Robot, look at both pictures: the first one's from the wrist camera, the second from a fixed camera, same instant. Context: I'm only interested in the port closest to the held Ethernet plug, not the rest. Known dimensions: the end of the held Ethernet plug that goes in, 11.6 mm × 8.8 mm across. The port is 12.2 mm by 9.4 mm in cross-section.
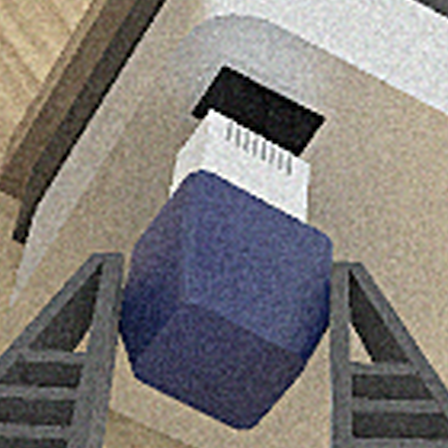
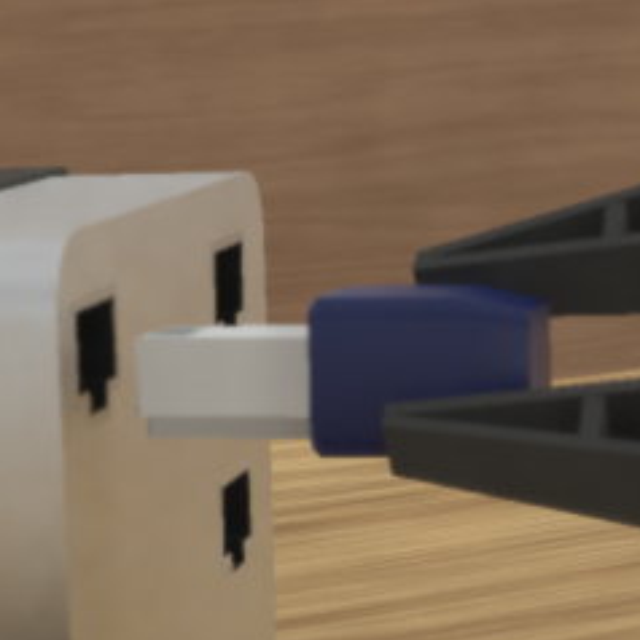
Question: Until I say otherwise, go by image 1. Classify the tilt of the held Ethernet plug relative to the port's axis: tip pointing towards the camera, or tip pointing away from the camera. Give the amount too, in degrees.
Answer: 0°
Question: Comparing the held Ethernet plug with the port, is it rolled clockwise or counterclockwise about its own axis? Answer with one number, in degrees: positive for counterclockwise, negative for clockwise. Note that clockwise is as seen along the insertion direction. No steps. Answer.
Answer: -2
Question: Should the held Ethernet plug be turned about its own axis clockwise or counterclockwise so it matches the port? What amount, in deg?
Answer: 2° counterclockwise
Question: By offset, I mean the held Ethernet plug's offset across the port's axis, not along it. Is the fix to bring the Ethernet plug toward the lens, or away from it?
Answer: Toward the lens, 2.0 mm.
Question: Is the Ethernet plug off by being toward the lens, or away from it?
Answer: Away from the lens, 2.0 mm.
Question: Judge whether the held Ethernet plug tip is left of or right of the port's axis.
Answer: left
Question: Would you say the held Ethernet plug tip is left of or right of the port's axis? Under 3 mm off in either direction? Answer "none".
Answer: none
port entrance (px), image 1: (258, 116)
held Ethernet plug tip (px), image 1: (243, 158)
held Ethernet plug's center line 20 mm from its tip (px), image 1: (228, 279)
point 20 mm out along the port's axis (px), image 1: (245, 231)
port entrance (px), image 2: (95, 345)
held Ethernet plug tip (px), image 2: (153, 370)
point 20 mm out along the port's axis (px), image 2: (326, 344)
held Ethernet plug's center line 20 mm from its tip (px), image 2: (387, 370)
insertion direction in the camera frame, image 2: [-0.95, 0.00, 0.32]
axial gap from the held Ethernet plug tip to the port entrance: 5.0 mm
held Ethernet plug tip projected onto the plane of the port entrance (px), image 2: (96, 370)
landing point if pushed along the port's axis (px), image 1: (246, 130)
